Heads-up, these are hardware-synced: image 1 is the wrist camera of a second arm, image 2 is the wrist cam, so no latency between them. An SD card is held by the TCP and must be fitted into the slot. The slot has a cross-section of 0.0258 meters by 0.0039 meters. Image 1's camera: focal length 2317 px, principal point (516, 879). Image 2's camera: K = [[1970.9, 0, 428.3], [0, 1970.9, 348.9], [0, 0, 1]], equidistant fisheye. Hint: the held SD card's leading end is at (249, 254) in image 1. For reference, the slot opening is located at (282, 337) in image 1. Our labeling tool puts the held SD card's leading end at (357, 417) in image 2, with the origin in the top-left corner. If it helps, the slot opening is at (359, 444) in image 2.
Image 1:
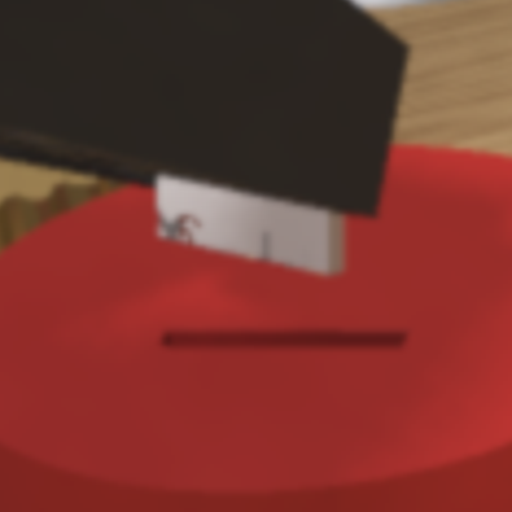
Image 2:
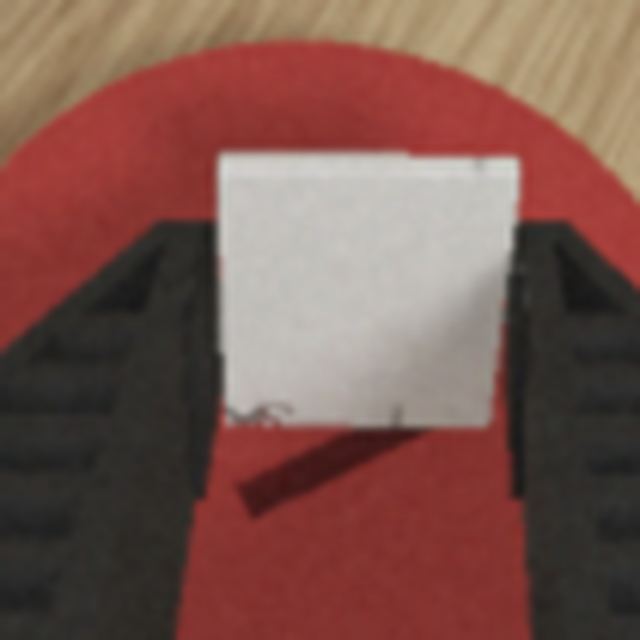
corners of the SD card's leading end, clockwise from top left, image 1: (159, 237), (174, 234), (343, 272), (328, 275)
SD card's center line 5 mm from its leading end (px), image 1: (248, 203)
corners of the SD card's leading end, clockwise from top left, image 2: (227, 407), (486, 410), (488, 427), (226, 425)
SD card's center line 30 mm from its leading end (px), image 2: (368, 181)
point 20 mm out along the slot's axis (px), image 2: (383, 349)
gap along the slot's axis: 10 mm
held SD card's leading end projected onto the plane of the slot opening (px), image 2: (347, 460)
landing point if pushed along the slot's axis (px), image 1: (262, 341)
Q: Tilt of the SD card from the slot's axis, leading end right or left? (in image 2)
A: right
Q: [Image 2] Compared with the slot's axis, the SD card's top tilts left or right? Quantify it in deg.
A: left, 7°
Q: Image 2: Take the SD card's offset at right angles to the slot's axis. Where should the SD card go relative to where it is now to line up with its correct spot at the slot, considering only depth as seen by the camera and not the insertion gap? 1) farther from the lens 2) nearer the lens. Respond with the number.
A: 1
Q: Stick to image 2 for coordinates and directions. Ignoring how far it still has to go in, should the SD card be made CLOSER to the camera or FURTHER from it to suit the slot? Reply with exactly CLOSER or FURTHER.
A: FURTHER
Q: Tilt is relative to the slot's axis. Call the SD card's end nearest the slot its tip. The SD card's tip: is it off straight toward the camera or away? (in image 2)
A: Toward, by 13°.
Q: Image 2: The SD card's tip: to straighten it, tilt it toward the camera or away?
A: Away, by 13°.
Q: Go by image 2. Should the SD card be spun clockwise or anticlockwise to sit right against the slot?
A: anticlockwise
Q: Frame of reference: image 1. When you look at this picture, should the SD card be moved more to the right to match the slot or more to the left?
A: right
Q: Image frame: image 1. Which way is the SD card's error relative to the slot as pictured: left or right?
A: Left
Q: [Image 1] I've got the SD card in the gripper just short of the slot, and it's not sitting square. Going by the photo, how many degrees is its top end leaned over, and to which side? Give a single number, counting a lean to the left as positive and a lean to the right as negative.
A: -7°
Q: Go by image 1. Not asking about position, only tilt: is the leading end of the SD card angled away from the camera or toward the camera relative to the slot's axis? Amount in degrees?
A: toward, 12°
